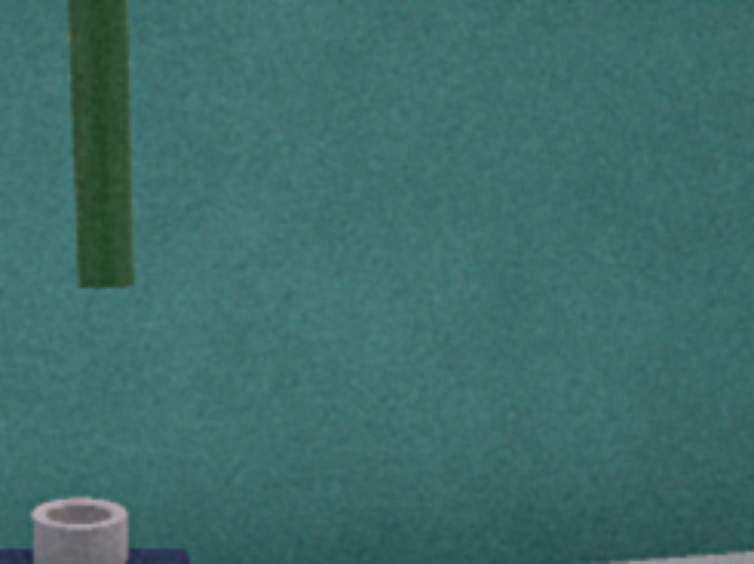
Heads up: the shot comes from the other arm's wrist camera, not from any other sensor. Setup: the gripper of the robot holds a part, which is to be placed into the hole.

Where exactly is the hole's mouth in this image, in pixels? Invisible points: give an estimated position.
(79, 512)
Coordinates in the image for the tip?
(106, 286)
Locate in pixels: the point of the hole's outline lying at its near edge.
(79, 523)
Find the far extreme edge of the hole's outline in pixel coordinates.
(80, 502)
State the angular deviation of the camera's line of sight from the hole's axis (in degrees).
71°
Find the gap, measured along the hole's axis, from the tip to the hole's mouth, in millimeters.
26.5 mm
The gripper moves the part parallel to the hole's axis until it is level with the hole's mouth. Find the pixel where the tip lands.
(105, 513)
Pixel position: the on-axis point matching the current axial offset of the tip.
(78, 285)
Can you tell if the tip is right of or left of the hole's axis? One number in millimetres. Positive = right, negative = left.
+3.1
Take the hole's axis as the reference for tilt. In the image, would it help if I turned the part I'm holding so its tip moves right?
No
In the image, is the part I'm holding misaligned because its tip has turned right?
Yes
